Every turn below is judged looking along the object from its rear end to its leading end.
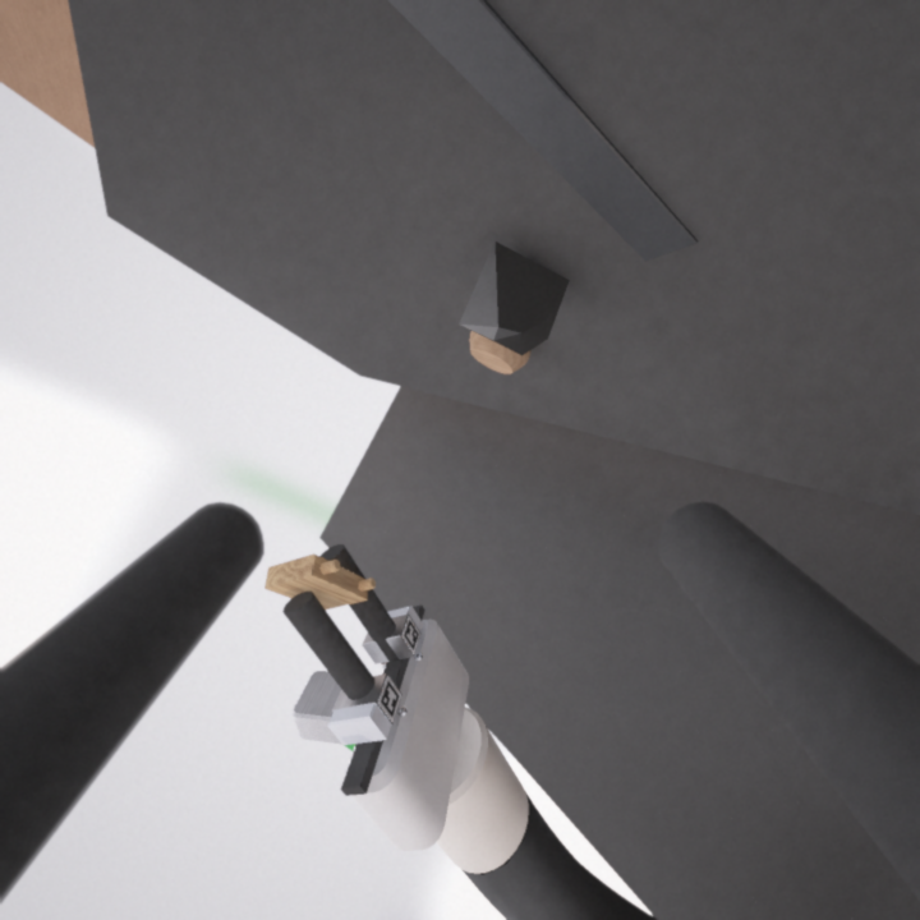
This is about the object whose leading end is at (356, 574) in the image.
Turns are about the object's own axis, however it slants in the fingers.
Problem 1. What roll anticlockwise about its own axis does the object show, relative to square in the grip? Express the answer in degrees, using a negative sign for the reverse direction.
-31
